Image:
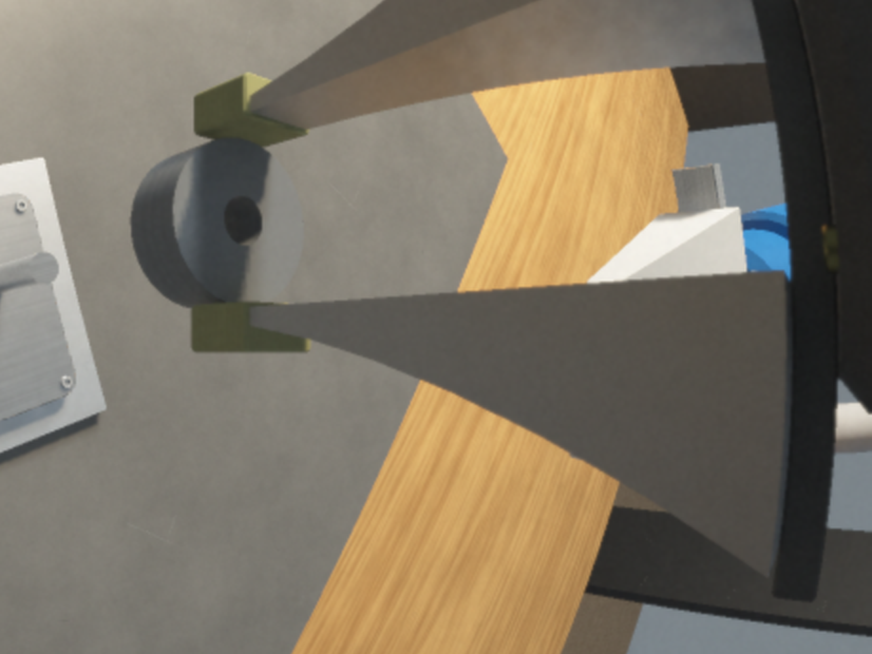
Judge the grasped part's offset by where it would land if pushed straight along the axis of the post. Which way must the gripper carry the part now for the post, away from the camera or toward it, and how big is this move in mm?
Toward the camera, 6.0 mm.
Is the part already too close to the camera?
No
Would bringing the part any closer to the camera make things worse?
No
